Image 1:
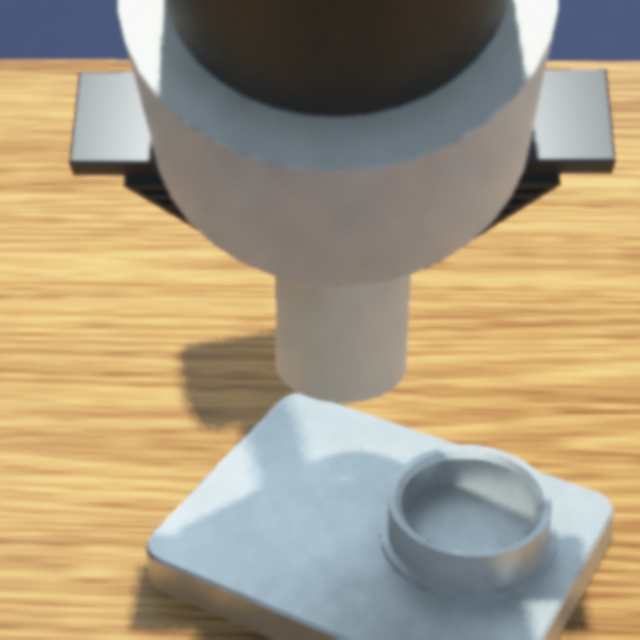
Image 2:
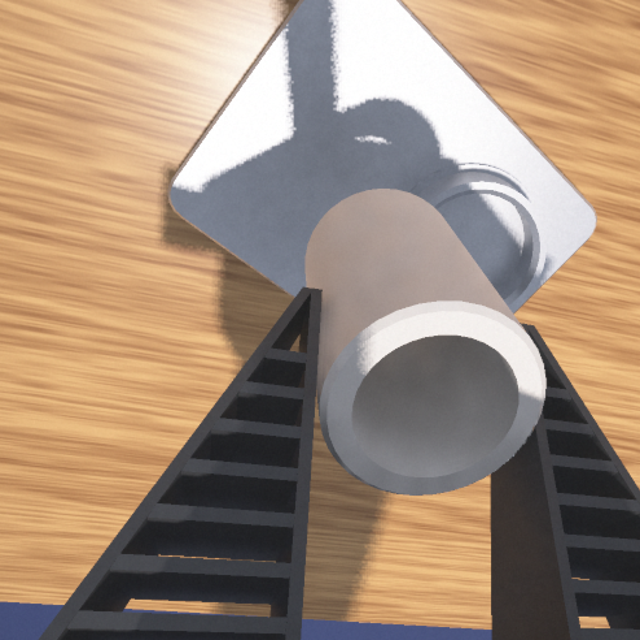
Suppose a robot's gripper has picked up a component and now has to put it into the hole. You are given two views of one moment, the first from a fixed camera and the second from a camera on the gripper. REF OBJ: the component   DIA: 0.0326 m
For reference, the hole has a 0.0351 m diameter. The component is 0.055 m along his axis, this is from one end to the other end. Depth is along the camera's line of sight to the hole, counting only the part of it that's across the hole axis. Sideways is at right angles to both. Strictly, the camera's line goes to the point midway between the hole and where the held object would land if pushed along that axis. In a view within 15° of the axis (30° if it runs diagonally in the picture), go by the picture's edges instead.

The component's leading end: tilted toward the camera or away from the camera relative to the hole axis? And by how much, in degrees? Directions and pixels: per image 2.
toward, 1°
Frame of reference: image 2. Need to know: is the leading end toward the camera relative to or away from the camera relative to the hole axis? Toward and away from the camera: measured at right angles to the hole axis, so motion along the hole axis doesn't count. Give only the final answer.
toward
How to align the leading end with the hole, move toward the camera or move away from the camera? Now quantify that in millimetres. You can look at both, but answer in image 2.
away, 26 mm
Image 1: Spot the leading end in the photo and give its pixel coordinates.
(341, 362)
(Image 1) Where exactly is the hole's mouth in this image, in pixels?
(469, 498)
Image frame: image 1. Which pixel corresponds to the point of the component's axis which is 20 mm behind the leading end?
(342, 295)
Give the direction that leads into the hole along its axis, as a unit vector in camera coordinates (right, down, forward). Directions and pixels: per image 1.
[0.02, 0.87, 0.49]
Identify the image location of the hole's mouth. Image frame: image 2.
(474, 257)
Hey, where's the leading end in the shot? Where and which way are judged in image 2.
(382, 265)
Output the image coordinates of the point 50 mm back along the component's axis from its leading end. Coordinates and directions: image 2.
(429, 391)
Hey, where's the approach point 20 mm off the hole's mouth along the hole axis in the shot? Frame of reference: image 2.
(493, 285)
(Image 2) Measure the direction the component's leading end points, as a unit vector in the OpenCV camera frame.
[-0.18, -0.51, 0.84]
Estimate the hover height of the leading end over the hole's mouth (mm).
38 mm
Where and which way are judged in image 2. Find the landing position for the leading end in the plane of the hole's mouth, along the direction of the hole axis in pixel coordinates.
(366, 213)
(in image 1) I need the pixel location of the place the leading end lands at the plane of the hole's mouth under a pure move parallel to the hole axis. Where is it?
(343, 481)
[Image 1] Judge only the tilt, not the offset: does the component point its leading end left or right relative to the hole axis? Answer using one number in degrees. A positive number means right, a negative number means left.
-2
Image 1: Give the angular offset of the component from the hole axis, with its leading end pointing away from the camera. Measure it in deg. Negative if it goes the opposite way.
0
